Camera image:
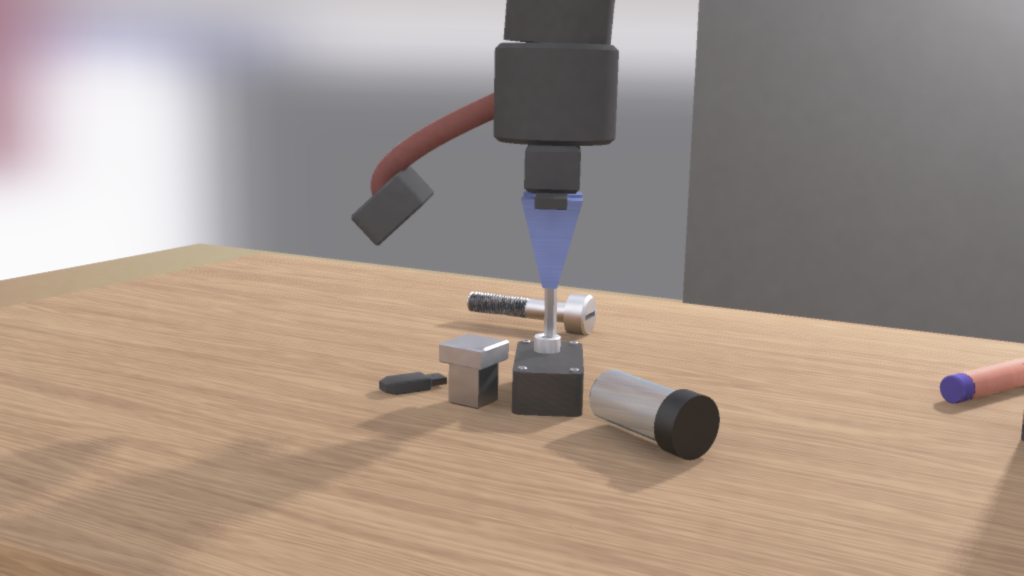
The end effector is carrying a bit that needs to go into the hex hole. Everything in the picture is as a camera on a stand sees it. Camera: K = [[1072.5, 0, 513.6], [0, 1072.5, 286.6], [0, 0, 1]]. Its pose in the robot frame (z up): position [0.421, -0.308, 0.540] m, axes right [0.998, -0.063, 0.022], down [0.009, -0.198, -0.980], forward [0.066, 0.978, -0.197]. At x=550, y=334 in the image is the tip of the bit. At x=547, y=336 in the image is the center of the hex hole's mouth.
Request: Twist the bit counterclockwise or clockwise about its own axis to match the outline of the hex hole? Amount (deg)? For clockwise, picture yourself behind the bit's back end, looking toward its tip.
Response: Hard to tell from this view: probably between 12° clockwise and 27° counterclockwise. I'd look again from closer, or from another side.
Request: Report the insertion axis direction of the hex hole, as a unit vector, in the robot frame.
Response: [0.00, 0.00, -1.00]
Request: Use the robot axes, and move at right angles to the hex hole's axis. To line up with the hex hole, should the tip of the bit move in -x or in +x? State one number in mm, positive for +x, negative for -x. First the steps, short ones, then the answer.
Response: Move right ≈ -1.7 mm, along [0.99, -0.10, 0.00]
Move away from the camera ≈ 0.3 mm, along [0.10, 0.99, 0.00]
x: -1.7 × 0.99 + 0.3 × 0.1 = -1.7 mm
Final answer: -1.7
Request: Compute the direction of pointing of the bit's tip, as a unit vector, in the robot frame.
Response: [0.04, 0.30, -0.95]
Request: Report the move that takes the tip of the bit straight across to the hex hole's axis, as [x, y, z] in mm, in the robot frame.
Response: [-1.6, 0.4, 0.0]
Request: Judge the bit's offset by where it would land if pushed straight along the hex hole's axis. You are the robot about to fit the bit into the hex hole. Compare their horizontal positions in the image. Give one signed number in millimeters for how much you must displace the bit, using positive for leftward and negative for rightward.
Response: +1.7 mm
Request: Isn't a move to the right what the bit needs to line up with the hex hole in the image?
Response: No
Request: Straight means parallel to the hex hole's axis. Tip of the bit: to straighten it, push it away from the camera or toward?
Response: Toward
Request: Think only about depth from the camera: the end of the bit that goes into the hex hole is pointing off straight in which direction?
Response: Away from the camera
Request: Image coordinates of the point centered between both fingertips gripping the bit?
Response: x=549, y=285
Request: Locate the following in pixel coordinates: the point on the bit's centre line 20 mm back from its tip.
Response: x=550, y=306
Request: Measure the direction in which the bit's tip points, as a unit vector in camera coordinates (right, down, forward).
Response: [0.00, 0.88, 0.48]
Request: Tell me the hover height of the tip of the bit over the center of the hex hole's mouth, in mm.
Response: 1.0
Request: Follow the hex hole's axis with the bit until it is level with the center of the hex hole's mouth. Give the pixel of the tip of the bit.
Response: x=550, y=336
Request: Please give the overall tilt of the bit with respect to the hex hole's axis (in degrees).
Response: 18
